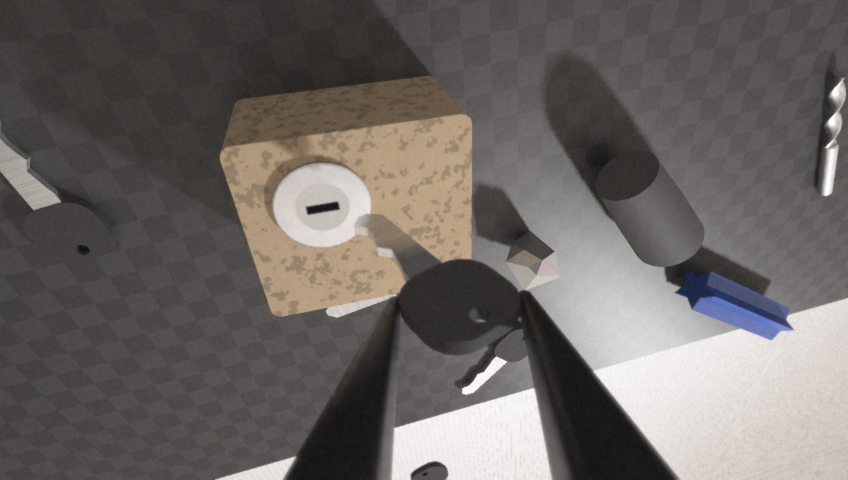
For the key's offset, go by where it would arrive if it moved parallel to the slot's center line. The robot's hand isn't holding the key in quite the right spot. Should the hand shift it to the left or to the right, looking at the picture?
It should shift it to the left.
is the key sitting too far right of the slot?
yes
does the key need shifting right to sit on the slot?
no
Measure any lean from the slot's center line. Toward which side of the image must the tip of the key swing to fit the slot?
Right
